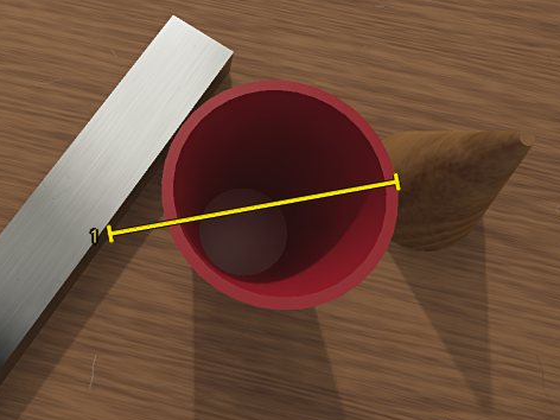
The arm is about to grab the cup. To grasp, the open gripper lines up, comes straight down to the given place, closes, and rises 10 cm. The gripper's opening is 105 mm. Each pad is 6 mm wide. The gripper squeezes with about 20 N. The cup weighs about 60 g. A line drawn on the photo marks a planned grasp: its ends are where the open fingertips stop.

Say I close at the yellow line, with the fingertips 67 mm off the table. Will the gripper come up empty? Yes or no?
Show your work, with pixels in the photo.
Open fingertips: [110, 233] and [396, 181]
Way in: clear.
The fingers overlap it by 25 mm from their tips.
Width at the pads: 69 mm
Once gripped, the pads press on it about 5° from head-on.
Weight: about 60 g
Center of mass: [255, 216], 1 mm horizontally from the middle of where it's gripped
The pads can hold that.
Answer: No
